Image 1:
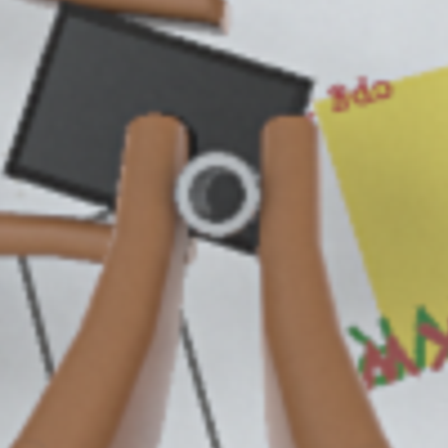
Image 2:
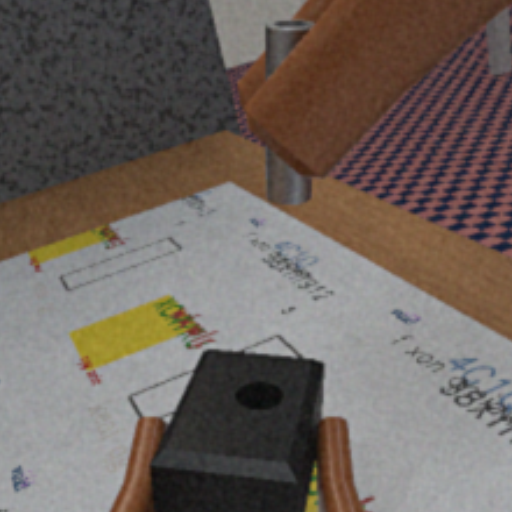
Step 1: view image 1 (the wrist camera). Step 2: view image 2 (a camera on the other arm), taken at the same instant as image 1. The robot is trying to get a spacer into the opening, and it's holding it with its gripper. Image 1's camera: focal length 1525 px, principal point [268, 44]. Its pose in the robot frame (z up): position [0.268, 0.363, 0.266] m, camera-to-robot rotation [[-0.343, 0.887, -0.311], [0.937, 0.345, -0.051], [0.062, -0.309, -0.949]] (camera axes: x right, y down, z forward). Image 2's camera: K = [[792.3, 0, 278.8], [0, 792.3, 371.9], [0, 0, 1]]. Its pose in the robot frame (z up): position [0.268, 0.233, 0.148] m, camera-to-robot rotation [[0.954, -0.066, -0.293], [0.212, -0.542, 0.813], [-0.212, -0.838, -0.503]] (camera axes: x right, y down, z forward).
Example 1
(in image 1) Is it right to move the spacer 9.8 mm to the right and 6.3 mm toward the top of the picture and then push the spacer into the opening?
Not yet. That move goes the wrong way. Move the spacer 9.8 mm to the left and 6.3 mm toward the top of the picture. Then push it straight in.
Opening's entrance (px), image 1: [164, 147]
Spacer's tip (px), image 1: [229, 195]
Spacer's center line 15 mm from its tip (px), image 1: [223, 195]
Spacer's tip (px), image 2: [288, 196]
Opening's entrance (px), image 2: [259, 395]
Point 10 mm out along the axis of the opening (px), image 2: [258, 347]
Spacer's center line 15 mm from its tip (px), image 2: [289, 104]
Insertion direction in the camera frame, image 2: [-0.01, 0.83, 0.56]
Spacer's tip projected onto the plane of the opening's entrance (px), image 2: [286, 363]
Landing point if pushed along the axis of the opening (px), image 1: [240, 196]
